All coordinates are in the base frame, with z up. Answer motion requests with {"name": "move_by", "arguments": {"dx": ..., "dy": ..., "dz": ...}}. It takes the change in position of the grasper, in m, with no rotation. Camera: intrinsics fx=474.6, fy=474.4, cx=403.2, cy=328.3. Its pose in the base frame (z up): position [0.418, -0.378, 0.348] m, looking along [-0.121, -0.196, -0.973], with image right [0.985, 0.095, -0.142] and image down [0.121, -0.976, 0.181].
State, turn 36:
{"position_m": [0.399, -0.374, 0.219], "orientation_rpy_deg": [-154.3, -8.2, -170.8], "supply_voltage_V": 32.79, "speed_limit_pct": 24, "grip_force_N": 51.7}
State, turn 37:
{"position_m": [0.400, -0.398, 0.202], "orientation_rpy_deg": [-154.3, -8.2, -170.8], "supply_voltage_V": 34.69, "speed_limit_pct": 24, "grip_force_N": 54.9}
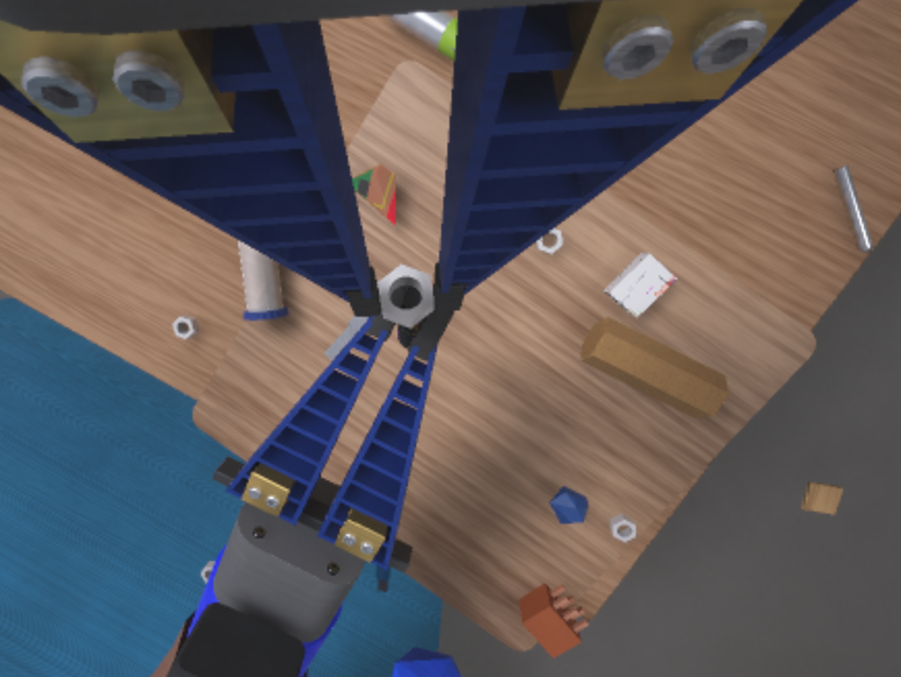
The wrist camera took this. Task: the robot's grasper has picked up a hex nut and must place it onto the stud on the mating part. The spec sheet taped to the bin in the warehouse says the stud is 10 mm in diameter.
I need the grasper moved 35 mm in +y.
{"name": "move_by", "arguments": {"dx": 0.000, "dy": 0.035, "dz": 0.000}}
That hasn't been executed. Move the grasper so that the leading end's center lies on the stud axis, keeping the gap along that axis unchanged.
{"name": "move_by", "arguments": {"dx": 0.004, "dy": 0.001, "dz": -0.001}}
